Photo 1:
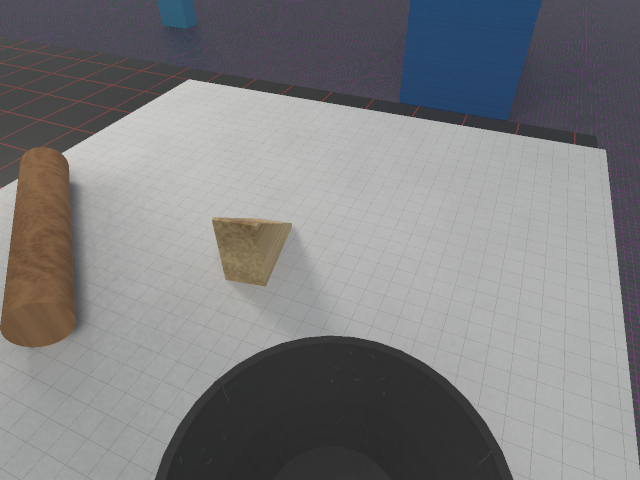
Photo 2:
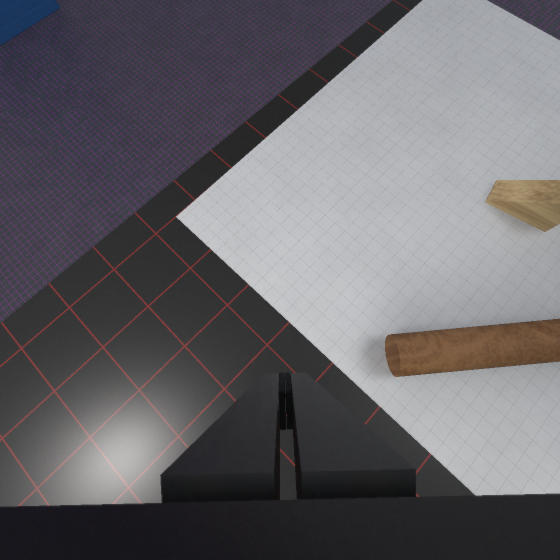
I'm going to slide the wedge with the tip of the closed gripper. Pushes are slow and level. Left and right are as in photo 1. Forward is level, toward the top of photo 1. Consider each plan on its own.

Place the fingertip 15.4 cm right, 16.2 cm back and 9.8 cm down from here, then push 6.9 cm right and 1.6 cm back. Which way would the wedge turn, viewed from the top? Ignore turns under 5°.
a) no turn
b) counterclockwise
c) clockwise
b

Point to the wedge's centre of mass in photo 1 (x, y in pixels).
(253, 241)

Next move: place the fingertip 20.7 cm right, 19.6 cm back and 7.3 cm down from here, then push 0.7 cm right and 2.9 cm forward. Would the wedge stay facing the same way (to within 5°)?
Yes

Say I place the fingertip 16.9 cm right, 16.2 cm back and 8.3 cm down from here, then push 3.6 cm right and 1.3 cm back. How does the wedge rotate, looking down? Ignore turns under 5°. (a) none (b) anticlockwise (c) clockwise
b

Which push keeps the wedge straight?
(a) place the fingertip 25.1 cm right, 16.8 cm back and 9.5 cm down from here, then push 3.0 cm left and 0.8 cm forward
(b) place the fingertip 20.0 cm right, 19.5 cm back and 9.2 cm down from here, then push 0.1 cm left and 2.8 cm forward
(a)

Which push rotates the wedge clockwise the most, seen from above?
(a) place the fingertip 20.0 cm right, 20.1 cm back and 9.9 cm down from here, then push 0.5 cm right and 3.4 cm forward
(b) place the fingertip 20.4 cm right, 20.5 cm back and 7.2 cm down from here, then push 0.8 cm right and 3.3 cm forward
(a)
